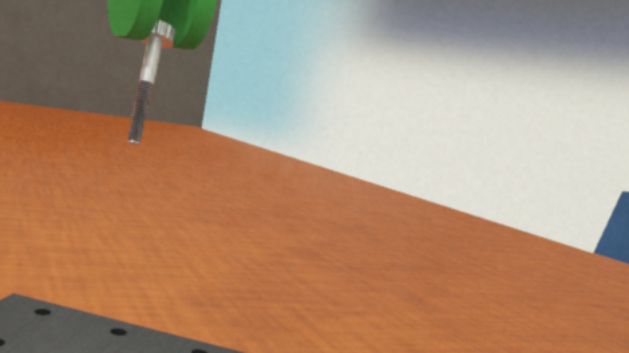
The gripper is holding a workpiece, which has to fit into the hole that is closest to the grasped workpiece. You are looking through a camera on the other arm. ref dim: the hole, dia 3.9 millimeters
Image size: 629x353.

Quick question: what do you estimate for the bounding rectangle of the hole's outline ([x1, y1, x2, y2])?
[109, 328, 127, 335]
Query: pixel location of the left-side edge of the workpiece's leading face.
[126, 141]
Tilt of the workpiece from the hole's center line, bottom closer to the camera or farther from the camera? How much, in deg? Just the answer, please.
Closer, 16°
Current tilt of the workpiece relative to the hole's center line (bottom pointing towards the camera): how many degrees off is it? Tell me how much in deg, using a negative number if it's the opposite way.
16
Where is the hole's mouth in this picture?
[118, 331]
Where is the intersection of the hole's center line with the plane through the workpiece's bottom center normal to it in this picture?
[139, 145]
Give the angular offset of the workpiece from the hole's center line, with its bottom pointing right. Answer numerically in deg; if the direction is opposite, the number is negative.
-6
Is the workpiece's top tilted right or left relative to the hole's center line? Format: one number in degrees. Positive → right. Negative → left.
6
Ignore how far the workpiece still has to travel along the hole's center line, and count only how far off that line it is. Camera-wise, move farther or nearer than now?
Nearer
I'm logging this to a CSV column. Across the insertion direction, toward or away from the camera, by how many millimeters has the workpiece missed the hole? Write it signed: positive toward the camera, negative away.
-2
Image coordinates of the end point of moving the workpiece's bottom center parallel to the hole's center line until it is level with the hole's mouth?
[113, 327]
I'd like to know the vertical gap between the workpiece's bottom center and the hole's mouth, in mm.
40 mm
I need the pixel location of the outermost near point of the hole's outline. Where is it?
[118, 335]
